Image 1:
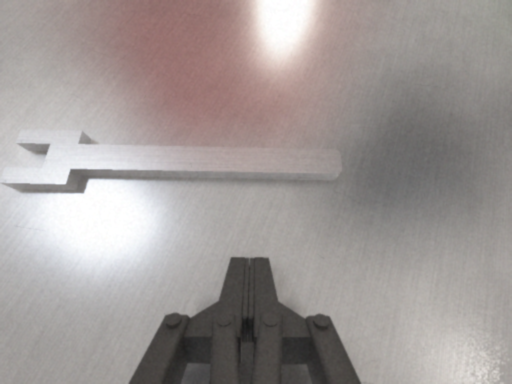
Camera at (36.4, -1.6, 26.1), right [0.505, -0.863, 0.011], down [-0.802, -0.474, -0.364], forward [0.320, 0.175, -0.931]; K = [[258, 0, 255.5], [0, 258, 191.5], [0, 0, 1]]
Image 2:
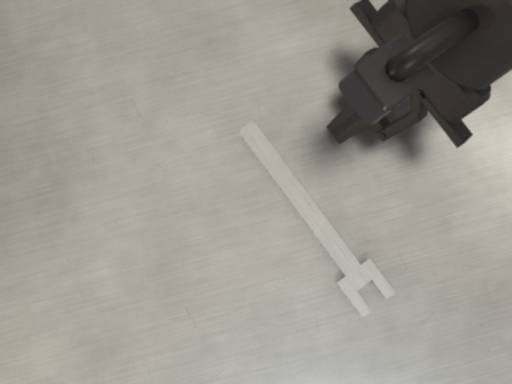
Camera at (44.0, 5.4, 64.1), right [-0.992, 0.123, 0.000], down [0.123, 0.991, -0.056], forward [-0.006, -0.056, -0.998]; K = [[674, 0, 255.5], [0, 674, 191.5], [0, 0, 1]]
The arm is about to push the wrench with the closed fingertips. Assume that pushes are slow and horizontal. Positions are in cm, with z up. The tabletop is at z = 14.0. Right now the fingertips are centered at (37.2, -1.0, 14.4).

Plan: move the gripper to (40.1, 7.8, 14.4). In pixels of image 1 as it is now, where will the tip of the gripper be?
(136, 131)

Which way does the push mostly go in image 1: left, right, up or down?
up

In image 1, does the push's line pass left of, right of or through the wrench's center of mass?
Through it

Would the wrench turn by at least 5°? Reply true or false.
false

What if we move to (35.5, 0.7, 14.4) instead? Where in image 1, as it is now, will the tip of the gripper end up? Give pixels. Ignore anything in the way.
(196, 282)

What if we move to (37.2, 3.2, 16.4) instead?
(158, 208)

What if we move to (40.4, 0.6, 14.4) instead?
(255, 192)
